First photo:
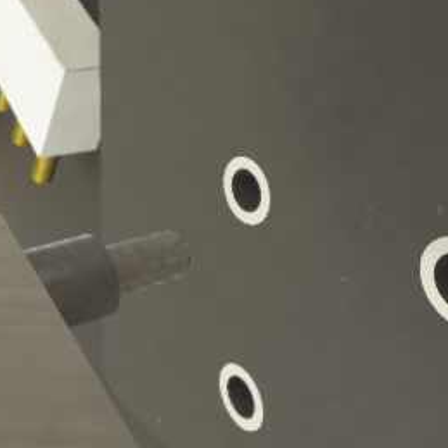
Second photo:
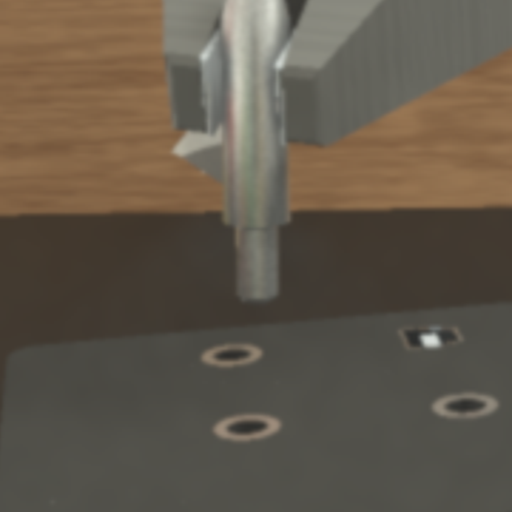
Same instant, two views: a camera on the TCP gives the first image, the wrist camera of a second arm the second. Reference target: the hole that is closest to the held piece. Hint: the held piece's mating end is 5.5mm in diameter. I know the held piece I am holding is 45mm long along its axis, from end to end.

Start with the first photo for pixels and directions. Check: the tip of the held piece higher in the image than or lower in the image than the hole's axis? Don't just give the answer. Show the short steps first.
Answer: Tip at (179, 252), hole at (246, 190)
Gap along the axis ≈ 15.2 mm
Pushed straight in, it lands at (287, 231)
Its miss has a component of 47.6 px down in the image
Scale that way ≈ 8.2 px/mm
Offset = 47.6 / 8.2 = 5.8 mm
So: Lower
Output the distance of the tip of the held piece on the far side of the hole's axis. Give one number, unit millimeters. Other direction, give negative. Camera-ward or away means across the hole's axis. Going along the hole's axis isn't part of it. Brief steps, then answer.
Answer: The first photo: tip at (179, 252), hole at (246, 190)
The second photo: tip at (257, 299), hole at (247, 427)
Let g be the gap along the axis, d the offset away from the first photo's camera, and s the offset downward in the first photo
s ≈ 5.8 mm
In the first photo it looks 8.7 mm out along the axis: 0.8 g + 0.6 d - 0.02 s = 8.7
In the second photo it looks 16.9 mm out along the axis: 0.94 g - 0.31 d + 0.16 s = 16.9
Solving: g = 15.2 mm, d = -5.5 mm
So: -5.5
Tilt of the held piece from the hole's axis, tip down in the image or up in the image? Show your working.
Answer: Tip at (179, 252)
10 mm back along its center line: (104, 272)
If it were straight, that would be at (102, 267)
The difference has a component of 5.9 px down in the image
At about 9.22 px/mm, that's 5.9 / 9.22 = 0.6 mm
Its rear end leans asin(0.6 / 10) = 3° that way, so its tip points up in the image
So: Up
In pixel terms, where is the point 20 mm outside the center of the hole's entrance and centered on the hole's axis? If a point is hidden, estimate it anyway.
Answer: (108, 214)
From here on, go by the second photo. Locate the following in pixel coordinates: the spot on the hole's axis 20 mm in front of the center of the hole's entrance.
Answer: (238, 283)
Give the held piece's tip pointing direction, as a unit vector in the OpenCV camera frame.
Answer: [0.00, 0.99, 0.12]
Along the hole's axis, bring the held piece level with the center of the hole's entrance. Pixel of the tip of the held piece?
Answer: (263, 406)
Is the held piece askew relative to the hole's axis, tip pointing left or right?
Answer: Left
